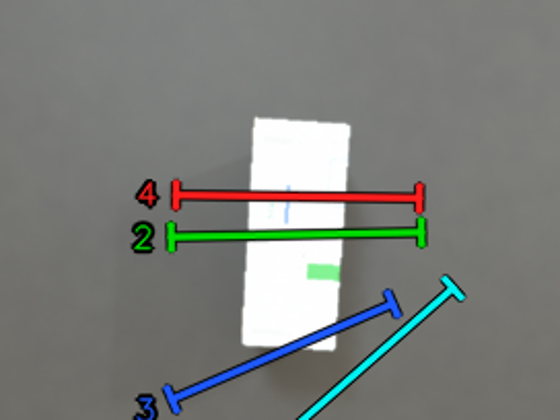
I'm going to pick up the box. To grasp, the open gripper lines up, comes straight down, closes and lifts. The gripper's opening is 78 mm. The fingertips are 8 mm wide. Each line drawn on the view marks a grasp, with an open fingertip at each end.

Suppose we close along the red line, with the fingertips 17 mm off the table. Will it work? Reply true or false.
true
